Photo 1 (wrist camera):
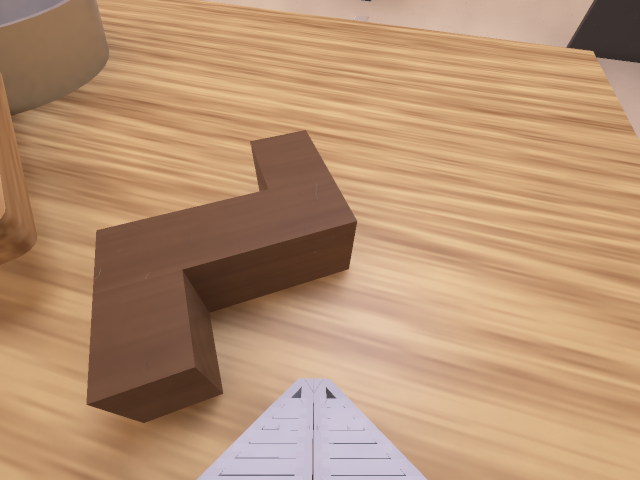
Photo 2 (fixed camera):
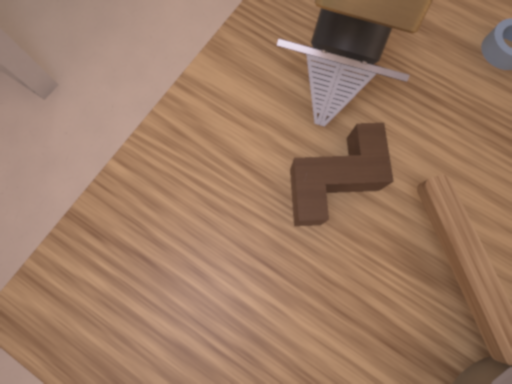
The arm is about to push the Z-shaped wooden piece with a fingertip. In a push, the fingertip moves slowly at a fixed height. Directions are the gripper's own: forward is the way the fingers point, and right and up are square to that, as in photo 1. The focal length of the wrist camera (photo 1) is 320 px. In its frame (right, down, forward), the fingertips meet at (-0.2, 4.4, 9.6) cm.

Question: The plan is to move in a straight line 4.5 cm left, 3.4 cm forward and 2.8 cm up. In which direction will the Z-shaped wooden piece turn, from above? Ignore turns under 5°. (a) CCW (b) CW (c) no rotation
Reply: b
